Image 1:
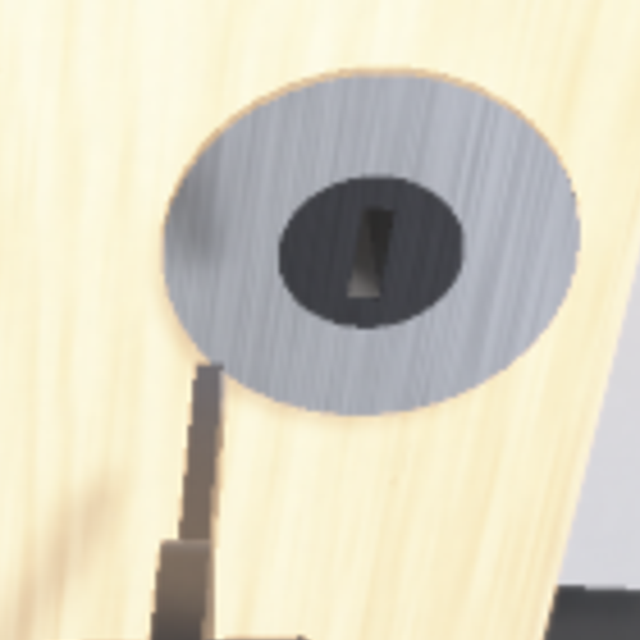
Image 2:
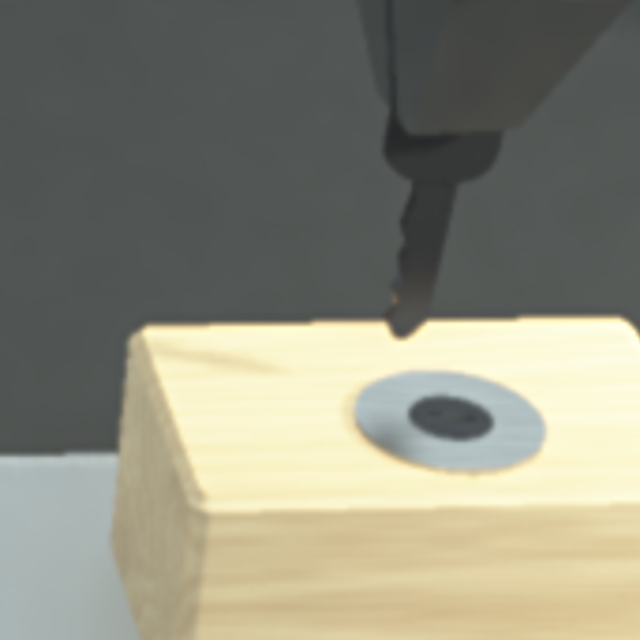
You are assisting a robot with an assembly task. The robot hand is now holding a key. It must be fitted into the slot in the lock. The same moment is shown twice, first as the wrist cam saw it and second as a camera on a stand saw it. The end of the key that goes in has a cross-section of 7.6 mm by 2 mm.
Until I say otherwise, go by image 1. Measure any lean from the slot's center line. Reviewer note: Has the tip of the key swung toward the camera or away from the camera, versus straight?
The tip has swung 7° away from the camera.
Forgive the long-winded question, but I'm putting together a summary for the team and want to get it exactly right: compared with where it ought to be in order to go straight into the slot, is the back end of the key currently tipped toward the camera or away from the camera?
Toward
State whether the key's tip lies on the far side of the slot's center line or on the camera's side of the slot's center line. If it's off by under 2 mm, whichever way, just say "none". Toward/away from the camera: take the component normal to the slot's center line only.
far side
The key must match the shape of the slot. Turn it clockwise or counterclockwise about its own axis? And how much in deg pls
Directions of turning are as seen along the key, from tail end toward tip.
clockwise, 7 deg
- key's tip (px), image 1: (211, 387)
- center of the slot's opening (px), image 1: (371, 253)
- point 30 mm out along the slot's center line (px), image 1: (409, 528)
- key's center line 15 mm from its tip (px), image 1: (201, 507)
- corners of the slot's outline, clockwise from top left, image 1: (363, 207), (395, 209), (379, 298), (348, 296)
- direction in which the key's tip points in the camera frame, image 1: [0.05, -0.51, 0.86]
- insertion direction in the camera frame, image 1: [-0.03, -0.60, 0.80]
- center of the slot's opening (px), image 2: (450, 418)
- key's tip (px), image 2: (398, 337)
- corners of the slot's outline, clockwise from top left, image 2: (424, 414), (473, 413), (477, 421), (428, 422)
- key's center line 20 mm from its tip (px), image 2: (423, 224)
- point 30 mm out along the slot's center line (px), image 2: (475, 255)
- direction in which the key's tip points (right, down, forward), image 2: [-0.12, 0.91, 0.39]
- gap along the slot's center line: 8.4 mm
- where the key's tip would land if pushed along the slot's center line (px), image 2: (392, 381)
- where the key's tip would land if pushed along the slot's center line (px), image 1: (208, 316)
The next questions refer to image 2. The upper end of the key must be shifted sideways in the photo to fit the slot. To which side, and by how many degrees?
Left, 4°
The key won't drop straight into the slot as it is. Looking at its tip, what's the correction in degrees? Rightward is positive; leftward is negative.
+4°
